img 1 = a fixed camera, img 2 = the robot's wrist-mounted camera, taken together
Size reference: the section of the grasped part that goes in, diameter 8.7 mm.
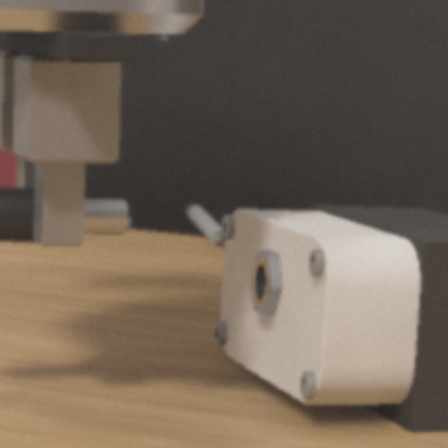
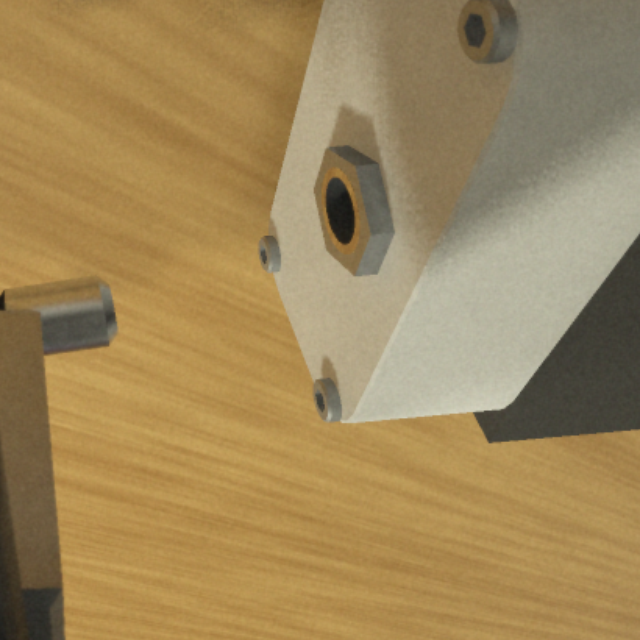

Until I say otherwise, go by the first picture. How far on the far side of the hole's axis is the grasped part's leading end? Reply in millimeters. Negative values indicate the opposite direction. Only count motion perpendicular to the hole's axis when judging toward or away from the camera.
2.6

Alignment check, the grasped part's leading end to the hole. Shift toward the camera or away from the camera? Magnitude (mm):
Toward, 2.6 mm

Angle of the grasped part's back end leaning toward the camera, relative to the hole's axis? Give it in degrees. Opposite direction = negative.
5

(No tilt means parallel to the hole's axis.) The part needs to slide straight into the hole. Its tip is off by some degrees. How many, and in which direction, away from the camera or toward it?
5 degrees, away from the camera.
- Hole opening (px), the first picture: [260, 282]
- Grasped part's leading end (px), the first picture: [127, 217]
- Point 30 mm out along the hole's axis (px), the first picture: [142, 280]
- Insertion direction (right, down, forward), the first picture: [0.91, 0.06, 0.40]
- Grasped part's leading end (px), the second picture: [113, 308]
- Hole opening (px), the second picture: [339, 210]
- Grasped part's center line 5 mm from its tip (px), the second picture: [72, 315]
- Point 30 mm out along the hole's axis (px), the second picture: [120, 233]
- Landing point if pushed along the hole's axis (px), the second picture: [393, 281]
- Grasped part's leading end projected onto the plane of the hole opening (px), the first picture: [259, 221]

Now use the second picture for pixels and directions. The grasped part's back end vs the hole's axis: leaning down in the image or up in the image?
Down

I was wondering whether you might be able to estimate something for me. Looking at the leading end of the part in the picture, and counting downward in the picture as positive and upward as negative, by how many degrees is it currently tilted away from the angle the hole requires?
-3°
